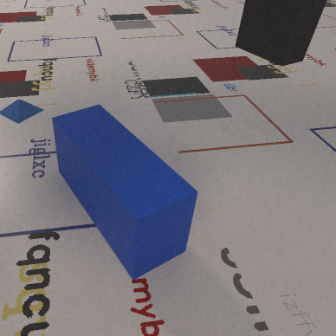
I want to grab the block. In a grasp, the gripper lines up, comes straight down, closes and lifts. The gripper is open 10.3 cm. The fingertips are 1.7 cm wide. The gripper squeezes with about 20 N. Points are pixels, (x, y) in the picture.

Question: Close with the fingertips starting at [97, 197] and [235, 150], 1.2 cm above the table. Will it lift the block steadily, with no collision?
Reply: No.
